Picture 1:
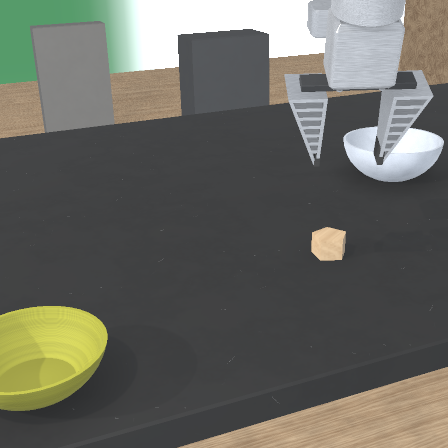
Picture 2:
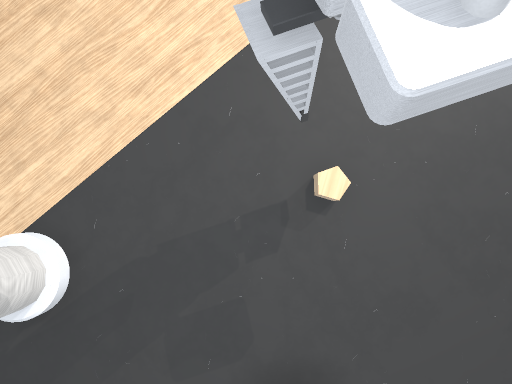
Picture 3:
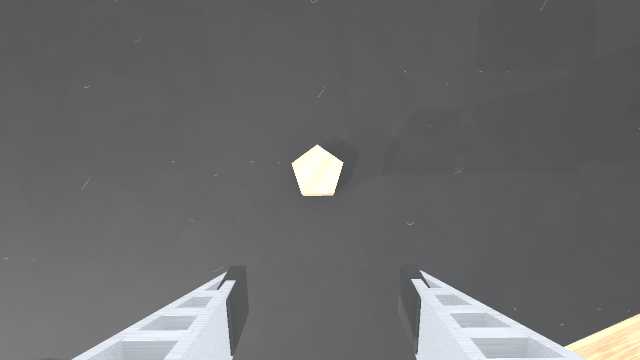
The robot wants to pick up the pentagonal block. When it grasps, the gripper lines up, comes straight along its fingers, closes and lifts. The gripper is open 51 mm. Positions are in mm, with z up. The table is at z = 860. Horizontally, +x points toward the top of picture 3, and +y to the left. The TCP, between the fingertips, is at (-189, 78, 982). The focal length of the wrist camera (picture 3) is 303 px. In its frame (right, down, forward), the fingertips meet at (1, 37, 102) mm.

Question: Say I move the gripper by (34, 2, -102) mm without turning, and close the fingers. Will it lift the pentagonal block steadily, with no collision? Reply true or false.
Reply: false
